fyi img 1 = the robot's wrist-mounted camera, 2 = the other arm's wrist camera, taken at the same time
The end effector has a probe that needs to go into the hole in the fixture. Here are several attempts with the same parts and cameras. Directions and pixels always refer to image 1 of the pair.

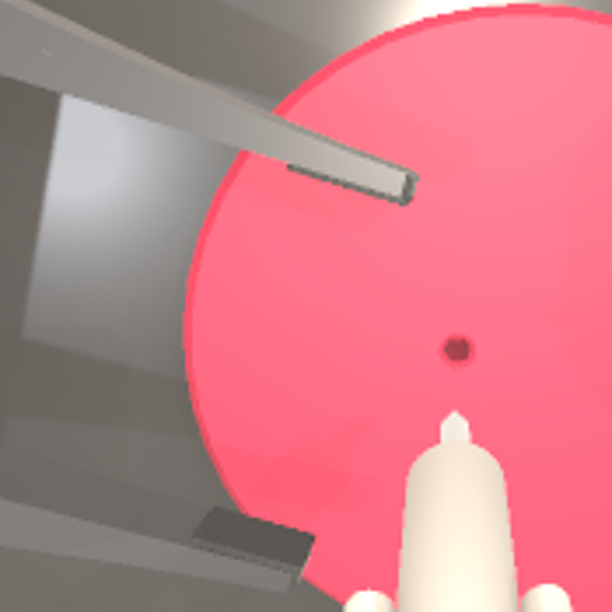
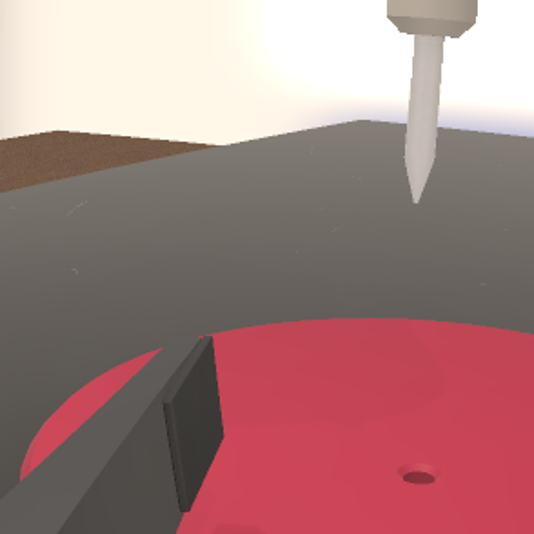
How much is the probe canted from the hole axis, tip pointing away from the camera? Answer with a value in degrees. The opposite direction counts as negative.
-2

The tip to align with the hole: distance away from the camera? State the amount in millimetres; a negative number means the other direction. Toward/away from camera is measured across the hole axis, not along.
3

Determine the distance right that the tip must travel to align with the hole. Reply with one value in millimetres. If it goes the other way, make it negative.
0
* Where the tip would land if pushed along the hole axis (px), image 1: [456, 336]

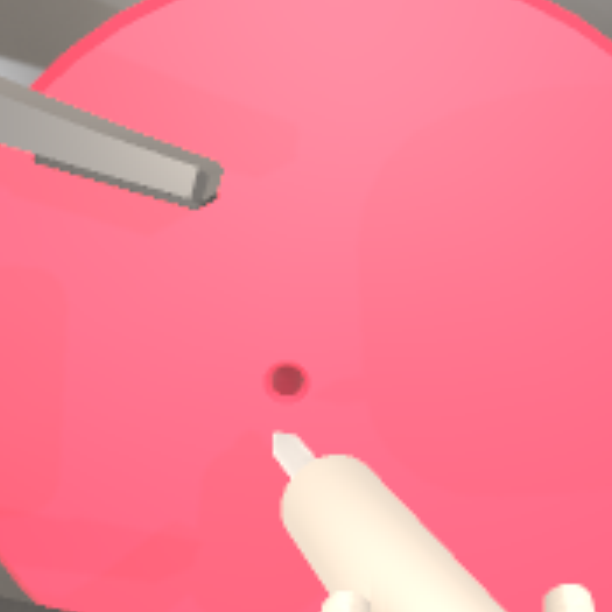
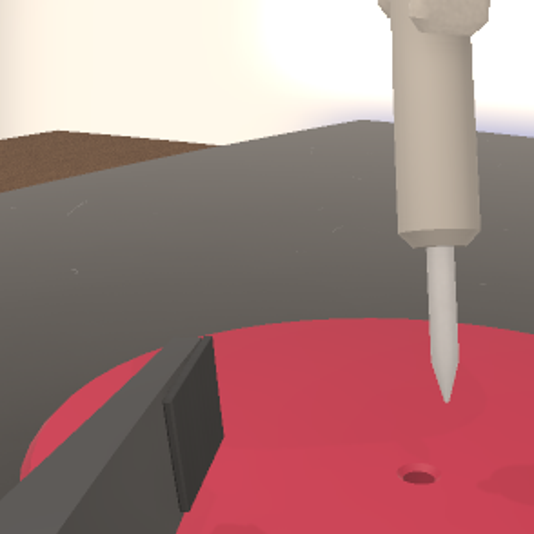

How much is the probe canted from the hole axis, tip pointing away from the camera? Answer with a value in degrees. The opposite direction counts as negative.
4

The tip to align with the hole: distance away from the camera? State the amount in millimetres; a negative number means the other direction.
-3

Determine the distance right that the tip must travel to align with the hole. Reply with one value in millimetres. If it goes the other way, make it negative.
0
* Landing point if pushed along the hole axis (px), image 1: [280, 403]

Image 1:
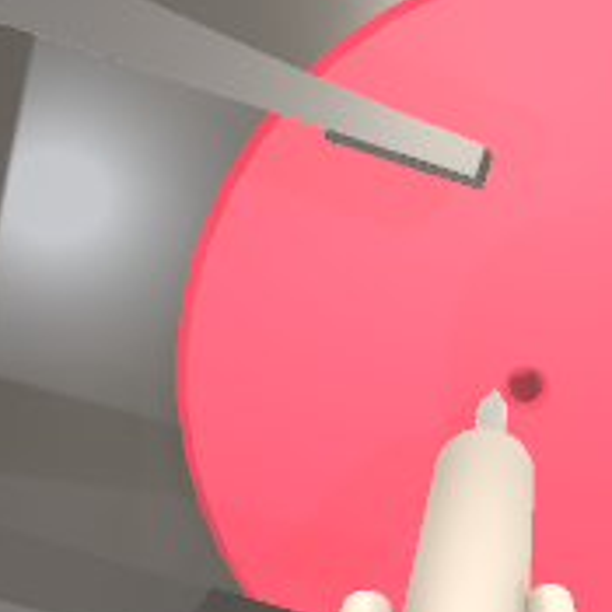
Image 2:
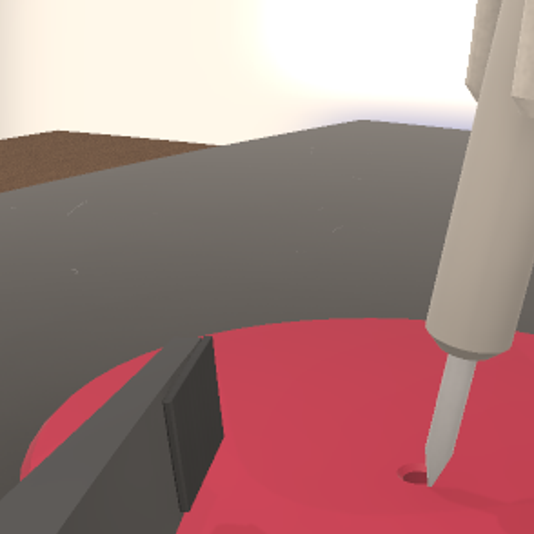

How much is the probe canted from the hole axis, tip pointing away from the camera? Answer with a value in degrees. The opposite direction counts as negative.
-7

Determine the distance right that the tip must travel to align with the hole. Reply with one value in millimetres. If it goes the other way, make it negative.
4
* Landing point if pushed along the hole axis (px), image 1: [494, 391]

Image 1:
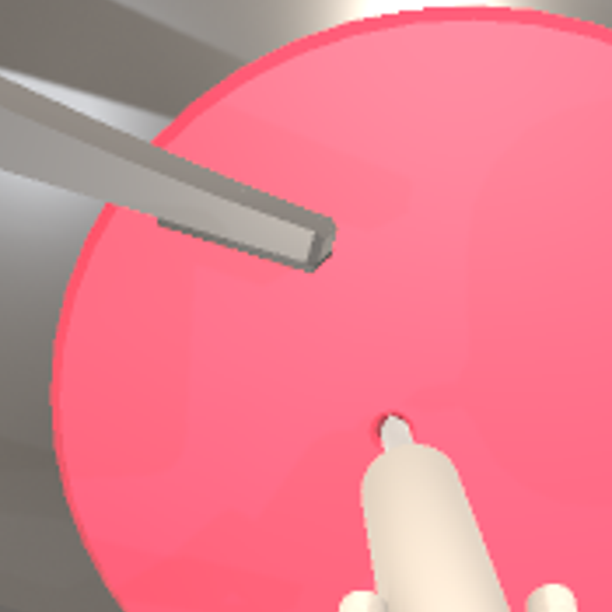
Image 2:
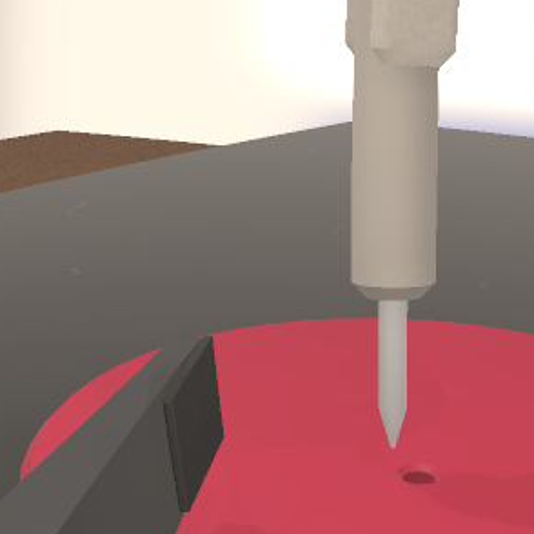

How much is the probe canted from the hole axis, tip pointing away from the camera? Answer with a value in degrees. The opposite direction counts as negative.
1

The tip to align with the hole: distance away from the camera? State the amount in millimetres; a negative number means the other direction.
4
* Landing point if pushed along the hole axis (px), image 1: [392, 405]
